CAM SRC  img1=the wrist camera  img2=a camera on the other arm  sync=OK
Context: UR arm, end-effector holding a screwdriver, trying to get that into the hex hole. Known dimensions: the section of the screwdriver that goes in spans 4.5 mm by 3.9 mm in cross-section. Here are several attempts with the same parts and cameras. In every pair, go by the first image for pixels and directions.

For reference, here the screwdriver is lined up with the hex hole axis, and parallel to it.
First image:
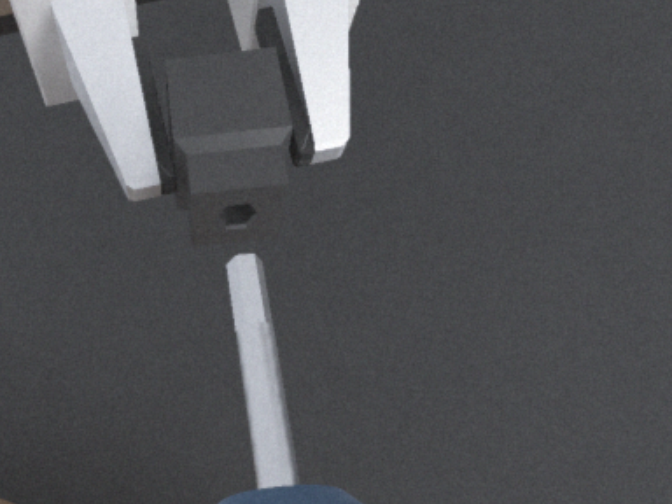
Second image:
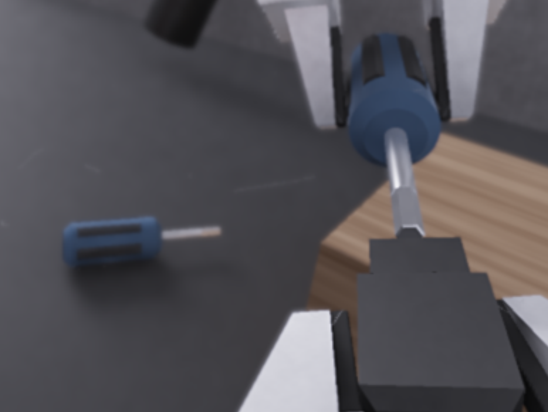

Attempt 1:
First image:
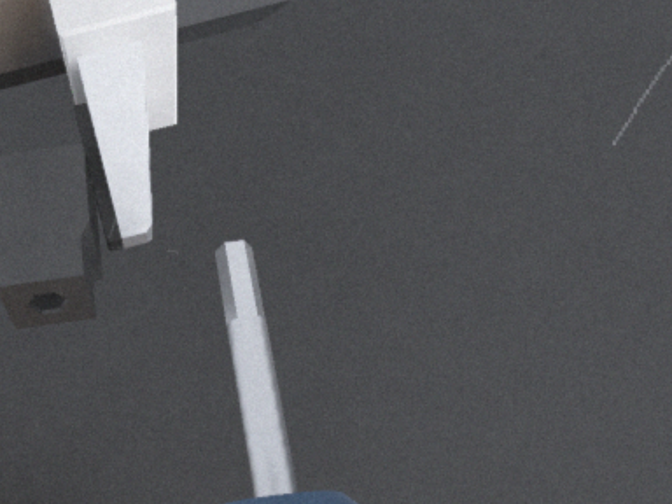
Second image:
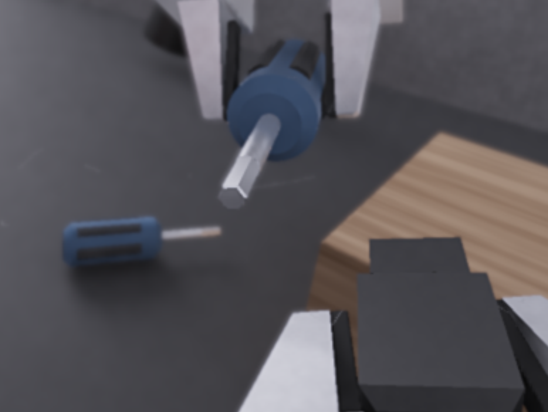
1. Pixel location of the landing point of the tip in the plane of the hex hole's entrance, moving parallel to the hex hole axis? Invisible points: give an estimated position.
[228, 228]
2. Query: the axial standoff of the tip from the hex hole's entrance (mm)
3

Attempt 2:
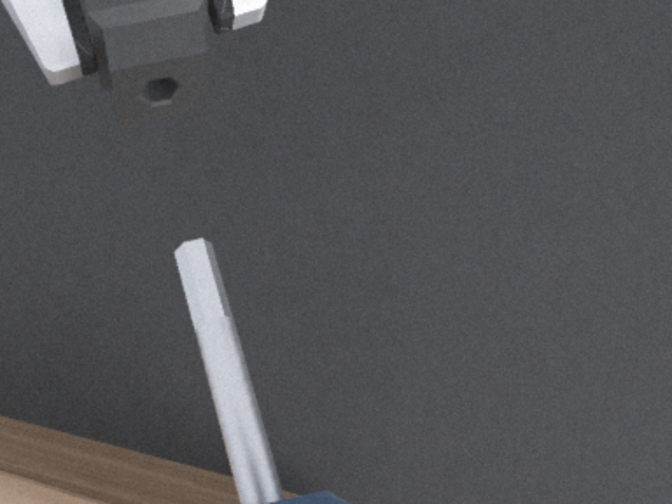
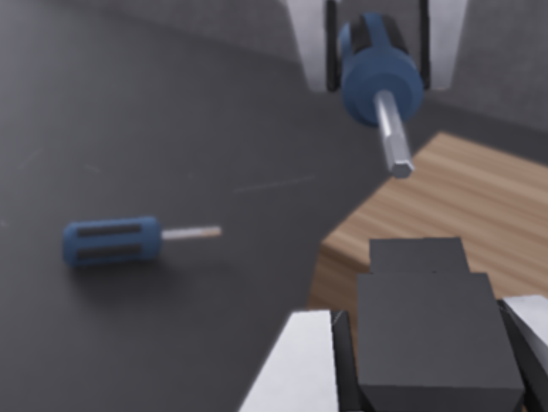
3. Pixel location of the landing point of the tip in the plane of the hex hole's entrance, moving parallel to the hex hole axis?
[158, 86]
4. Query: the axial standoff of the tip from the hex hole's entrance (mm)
23

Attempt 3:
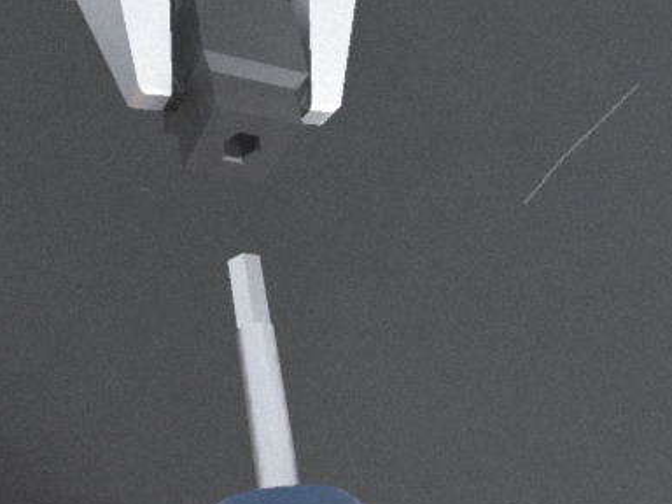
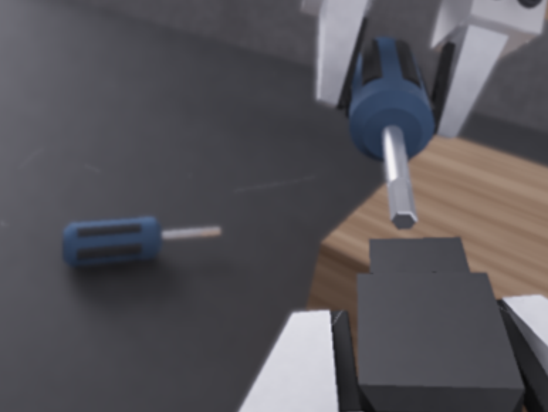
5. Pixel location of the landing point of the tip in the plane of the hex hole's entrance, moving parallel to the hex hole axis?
[229, 168]
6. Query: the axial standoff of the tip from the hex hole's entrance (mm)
15

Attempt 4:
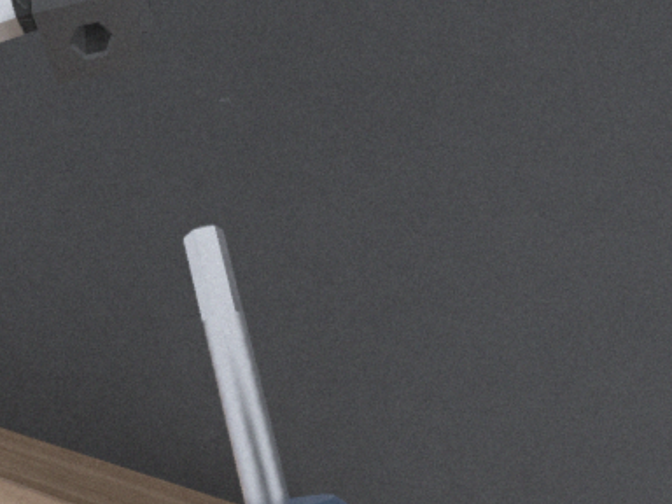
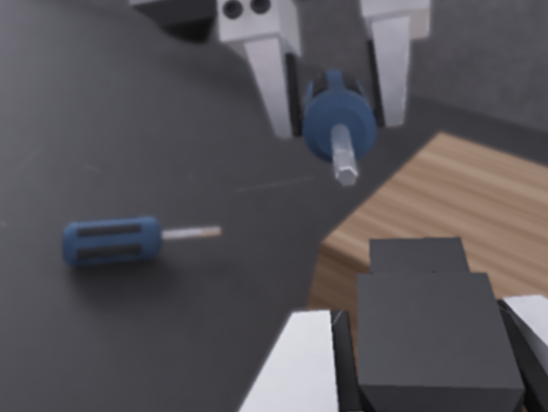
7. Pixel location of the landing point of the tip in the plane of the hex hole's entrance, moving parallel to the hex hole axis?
[174, 45]
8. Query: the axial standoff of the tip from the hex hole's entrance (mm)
28
